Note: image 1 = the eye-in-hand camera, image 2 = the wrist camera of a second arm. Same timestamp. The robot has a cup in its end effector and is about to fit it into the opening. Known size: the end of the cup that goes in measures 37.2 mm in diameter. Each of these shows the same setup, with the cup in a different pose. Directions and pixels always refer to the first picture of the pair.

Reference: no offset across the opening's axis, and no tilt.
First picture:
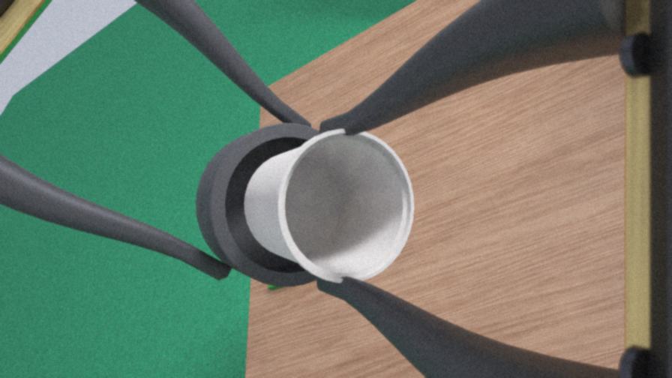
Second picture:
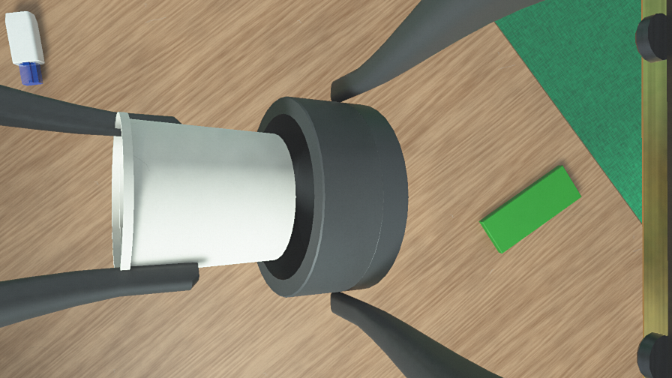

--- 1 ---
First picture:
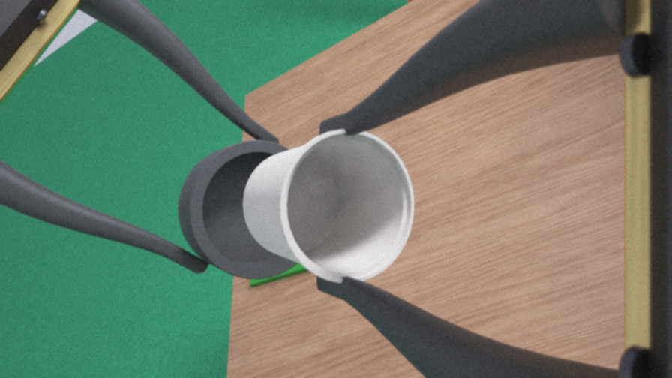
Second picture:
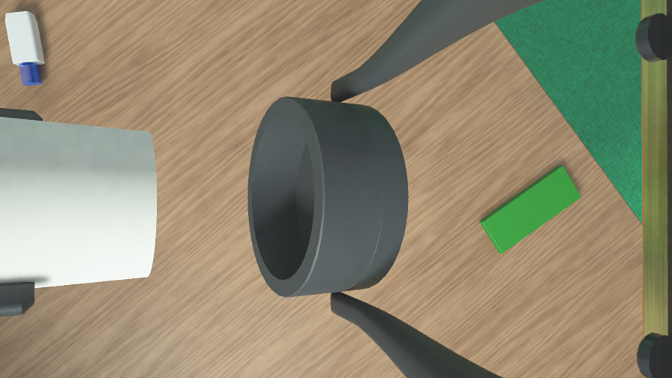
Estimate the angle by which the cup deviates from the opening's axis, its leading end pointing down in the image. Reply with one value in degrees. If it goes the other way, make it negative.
0
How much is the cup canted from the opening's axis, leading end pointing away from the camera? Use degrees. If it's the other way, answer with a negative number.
0
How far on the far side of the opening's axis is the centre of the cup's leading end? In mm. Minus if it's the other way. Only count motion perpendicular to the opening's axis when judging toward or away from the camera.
-0.7
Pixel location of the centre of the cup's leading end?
[293, 204]

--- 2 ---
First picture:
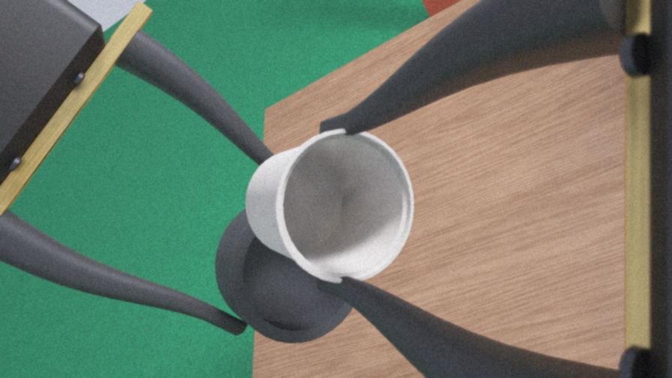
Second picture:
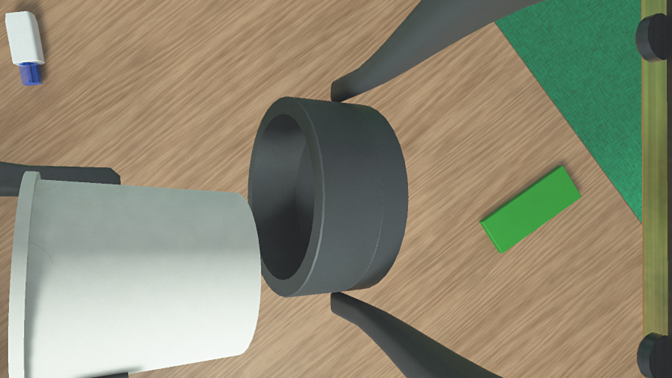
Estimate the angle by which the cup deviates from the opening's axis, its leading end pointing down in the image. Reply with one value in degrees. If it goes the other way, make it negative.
-1
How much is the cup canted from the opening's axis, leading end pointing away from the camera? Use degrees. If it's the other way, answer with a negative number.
1
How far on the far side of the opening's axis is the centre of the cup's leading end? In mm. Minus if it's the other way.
-16.1
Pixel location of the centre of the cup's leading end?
[296, 202]
